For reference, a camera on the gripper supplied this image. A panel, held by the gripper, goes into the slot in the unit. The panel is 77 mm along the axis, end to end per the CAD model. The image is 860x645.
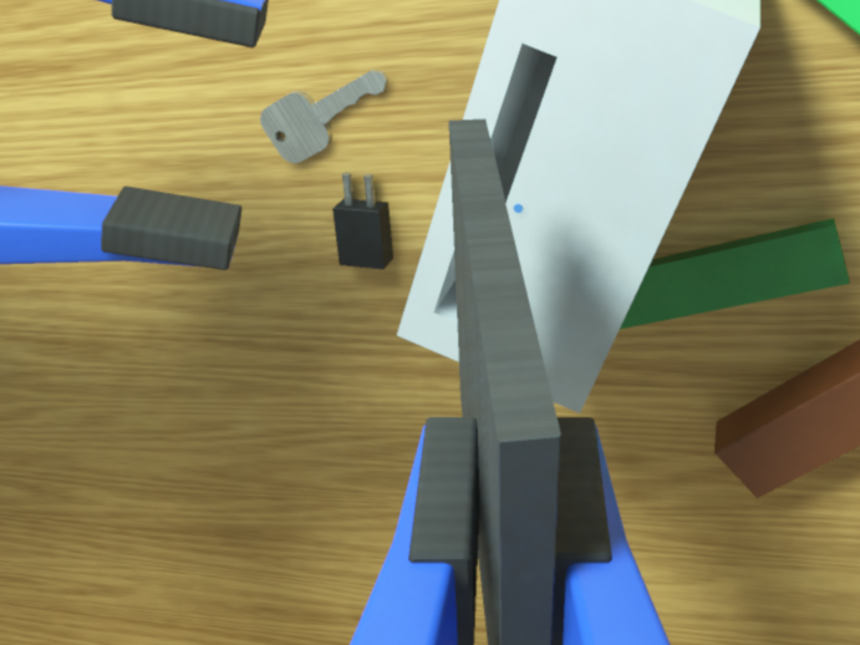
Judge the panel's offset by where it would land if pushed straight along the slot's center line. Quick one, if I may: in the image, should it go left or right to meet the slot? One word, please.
left
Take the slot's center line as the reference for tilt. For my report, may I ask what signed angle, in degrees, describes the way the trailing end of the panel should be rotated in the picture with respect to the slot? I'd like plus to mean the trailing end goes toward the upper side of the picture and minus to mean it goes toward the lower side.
+7°
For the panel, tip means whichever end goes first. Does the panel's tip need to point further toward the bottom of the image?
Yes
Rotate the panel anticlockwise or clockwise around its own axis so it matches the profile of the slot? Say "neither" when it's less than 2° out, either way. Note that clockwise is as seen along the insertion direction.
clockwise
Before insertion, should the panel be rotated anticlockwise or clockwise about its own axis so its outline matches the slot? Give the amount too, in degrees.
18° clockwise
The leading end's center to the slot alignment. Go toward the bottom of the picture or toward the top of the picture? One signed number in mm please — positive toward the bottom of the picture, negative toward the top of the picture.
-7.8
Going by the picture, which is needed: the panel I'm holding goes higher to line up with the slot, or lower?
higher
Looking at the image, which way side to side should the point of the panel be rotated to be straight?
Right
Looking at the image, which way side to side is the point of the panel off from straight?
Left
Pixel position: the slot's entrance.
(489, 196)
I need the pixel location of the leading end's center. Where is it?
(471, 273)
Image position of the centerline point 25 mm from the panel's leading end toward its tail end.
(484, 356)
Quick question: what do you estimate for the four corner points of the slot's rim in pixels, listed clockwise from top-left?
(521, 42), (557, 56), (463, 325), (433, 312)
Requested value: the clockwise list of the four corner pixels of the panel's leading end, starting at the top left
(448, 120), (485, 118), (490, 396), (460, 399)
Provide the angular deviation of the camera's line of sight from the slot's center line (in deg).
27
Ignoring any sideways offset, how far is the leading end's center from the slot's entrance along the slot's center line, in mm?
20.4 mm
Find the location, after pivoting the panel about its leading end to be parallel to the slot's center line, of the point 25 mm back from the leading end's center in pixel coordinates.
(429, 339)
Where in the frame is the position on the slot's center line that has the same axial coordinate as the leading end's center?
(461, 235)
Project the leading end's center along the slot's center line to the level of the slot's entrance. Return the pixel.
(498, 230)
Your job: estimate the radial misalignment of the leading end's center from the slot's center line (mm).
8.0
